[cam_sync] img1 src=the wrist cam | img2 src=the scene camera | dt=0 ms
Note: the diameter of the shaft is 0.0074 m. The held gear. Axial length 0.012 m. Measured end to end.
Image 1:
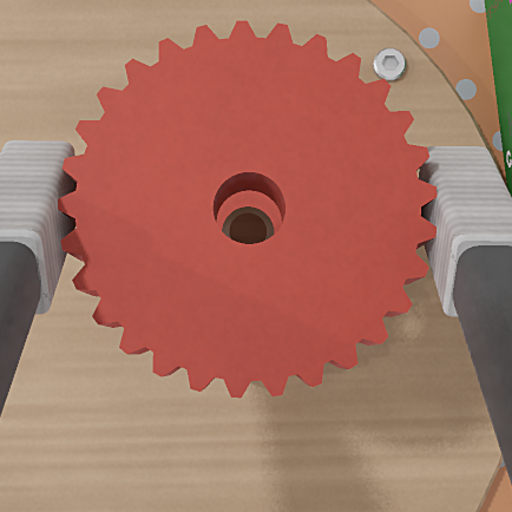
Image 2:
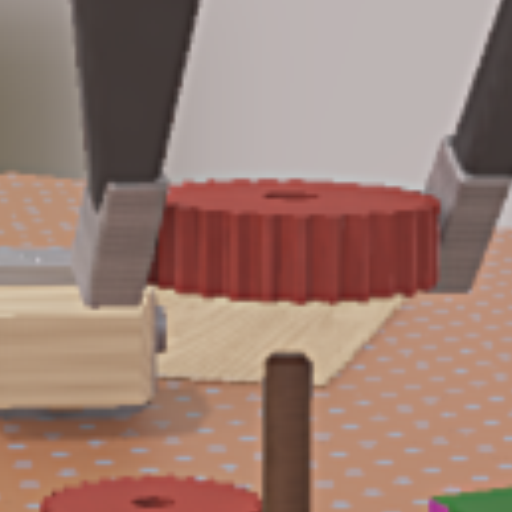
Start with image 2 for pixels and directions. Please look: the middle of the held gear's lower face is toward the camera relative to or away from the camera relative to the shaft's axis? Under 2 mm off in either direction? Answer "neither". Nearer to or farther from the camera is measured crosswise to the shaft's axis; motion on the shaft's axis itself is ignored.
neither

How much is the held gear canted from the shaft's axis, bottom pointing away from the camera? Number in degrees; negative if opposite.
0

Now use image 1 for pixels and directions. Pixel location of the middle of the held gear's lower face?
[249, 223]

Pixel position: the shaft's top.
[248, 231]

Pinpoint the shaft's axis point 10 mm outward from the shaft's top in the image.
[248, 221]

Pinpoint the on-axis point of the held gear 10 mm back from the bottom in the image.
[249, 210]

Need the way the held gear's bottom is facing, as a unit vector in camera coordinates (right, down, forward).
[-0.04, 0.03, 1.00]

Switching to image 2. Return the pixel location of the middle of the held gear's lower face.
[290, 279]

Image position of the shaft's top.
[288, 353]

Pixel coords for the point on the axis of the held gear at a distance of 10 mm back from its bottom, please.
[290, 211]

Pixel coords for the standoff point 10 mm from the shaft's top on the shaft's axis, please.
[288, 286]

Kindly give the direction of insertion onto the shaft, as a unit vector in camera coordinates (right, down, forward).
[-0.04, 0.96, 0.28]

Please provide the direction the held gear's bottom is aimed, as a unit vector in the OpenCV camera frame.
[-0.04, 0.96, 0.28]

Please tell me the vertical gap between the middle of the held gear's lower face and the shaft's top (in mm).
11 mm

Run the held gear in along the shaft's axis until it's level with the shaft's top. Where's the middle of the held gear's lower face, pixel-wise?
[289, 354]

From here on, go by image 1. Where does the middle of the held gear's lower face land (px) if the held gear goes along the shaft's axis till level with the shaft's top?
[249, 234]
